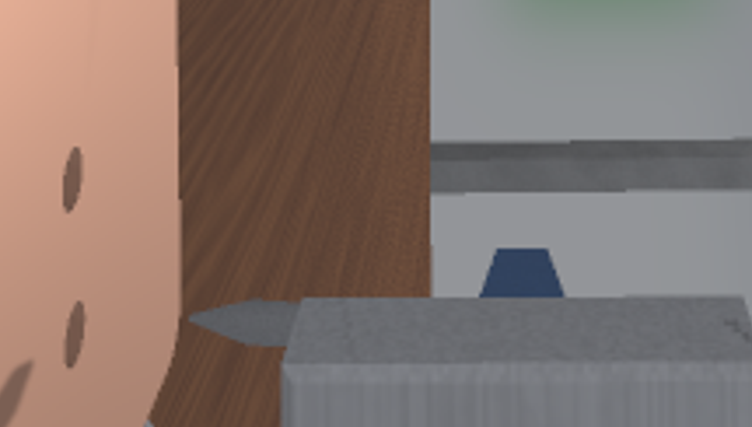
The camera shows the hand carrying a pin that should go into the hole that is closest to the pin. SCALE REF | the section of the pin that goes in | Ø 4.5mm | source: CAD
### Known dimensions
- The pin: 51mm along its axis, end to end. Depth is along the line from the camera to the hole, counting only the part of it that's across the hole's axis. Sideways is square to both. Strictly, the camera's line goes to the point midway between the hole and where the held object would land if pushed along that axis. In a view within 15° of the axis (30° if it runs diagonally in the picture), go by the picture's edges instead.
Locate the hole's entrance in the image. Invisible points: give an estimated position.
(75, 334)
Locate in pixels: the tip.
(189, 317)
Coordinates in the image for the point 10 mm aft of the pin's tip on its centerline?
(278, 323)
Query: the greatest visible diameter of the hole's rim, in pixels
70
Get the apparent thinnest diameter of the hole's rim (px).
18
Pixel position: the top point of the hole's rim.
(79, 300)
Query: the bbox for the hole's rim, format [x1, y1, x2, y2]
[64, 300, 84, 369]
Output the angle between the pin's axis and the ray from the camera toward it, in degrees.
85
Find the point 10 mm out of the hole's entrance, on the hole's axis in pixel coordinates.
(162, 333)
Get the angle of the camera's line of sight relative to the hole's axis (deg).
73
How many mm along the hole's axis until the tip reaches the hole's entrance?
13.6 mm
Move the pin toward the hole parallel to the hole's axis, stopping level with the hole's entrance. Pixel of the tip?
(69, 319)
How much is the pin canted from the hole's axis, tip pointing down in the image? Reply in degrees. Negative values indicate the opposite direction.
-4
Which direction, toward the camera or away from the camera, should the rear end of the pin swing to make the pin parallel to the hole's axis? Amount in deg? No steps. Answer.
7° toward
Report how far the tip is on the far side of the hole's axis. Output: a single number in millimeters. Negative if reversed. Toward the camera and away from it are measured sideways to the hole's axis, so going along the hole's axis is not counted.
-2.9
